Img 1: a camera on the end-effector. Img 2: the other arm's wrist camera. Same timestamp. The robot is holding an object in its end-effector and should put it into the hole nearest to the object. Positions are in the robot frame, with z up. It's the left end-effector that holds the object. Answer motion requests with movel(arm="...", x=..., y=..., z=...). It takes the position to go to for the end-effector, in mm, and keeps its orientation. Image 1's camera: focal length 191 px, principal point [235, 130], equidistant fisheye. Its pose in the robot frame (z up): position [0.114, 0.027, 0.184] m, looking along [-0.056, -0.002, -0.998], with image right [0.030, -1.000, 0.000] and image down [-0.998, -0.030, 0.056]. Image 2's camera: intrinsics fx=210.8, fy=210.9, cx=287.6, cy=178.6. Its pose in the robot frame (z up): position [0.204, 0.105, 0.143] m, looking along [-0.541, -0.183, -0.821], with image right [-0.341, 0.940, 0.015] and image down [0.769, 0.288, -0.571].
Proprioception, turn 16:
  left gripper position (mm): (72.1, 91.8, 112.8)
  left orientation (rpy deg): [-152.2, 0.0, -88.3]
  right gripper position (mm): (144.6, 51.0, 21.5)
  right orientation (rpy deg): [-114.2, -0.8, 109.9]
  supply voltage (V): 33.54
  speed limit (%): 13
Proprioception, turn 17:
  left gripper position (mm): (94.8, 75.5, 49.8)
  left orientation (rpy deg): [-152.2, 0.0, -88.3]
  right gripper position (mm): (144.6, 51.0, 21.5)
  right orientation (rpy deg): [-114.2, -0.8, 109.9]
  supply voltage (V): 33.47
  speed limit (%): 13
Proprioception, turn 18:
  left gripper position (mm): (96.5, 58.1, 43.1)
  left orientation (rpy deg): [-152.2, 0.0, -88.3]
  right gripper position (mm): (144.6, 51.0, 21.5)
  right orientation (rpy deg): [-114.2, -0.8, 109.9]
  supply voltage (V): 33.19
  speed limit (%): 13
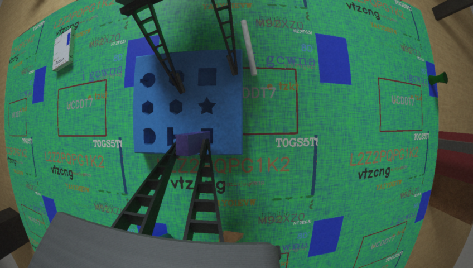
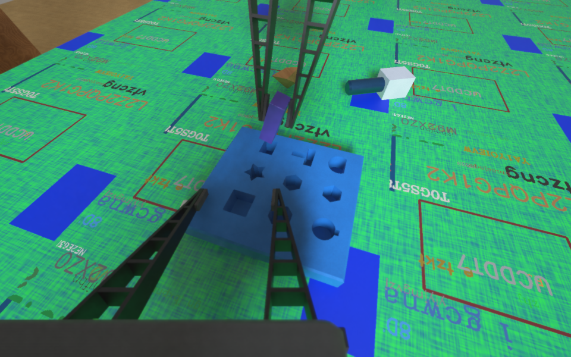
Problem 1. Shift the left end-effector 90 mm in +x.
movel(arm="left", x=186.5, y=58.1, z=43.1)

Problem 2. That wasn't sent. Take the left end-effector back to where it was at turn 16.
movel(arm="left", x=72.1, y=91.8, z=112.8)

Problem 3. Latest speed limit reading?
13%
